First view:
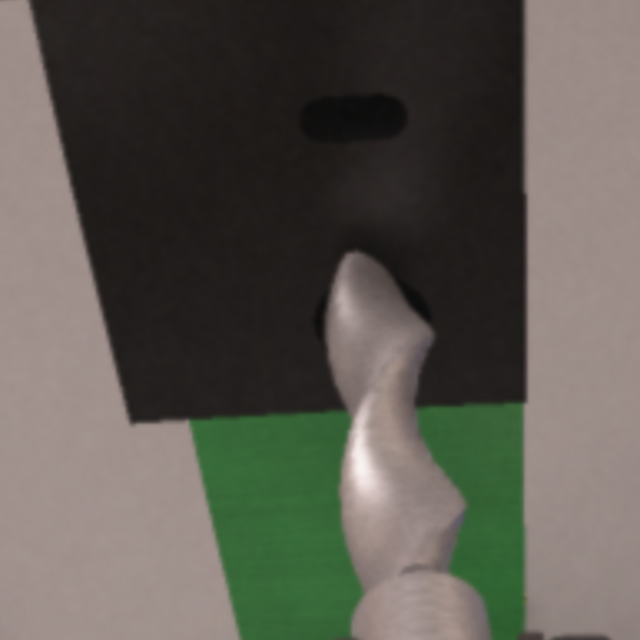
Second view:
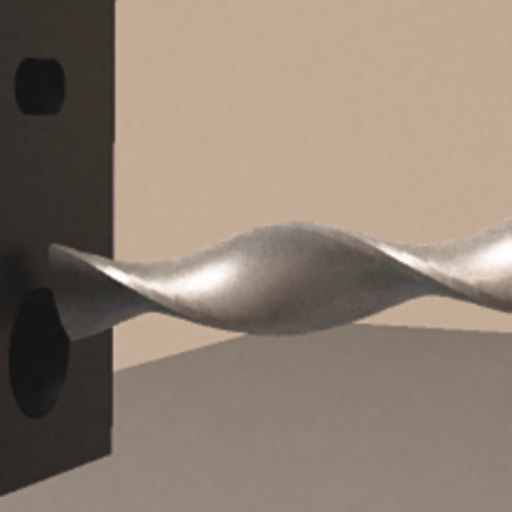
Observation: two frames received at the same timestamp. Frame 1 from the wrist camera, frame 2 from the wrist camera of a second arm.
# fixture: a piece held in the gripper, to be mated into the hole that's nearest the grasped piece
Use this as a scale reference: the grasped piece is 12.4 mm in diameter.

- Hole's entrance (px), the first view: [372, 322]
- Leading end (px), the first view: [373, 290]
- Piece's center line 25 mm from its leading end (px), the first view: [389, 409]
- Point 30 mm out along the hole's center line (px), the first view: [366, 490]
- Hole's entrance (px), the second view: [40, 353]
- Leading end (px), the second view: [63, 292]
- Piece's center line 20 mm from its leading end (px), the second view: [234, 281]
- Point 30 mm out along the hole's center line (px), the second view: [290, 371]
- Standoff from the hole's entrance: 3 mm
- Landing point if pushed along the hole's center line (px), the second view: [43, 291]
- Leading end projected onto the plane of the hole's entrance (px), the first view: [374, 278]

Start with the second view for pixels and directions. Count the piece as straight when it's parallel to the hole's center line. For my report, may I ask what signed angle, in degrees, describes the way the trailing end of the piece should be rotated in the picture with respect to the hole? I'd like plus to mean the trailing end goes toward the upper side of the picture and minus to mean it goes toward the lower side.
-6.4°

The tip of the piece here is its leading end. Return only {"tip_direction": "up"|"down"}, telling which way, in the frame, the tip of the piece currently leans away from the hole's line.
{"tip_direction": "down"}

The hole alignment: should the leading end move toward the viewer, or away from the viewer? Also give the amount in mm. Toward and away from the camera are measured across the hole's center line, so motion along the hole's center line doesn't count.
0 mm

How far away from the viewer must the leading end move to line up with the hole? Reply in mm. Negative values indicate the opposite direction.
0

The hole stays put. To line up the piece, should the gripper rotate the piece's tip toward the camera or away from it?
Rotate the tip 5.0° away from the camera.

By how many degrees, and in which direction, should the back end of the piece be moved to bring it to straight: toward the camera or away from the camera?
5.0°, toward the camera

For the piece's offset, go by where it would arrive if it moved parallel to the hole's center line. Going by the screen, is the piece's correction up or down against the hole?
The correction is down on the screen.

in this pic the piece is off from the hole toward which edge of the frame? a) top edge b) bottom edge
a

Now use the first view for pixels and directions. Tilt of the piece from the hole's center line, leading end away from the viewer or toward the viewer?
Away

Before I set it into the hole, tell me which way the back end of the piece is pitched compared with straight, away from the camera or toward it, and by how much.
Toward the camera by 6.3°
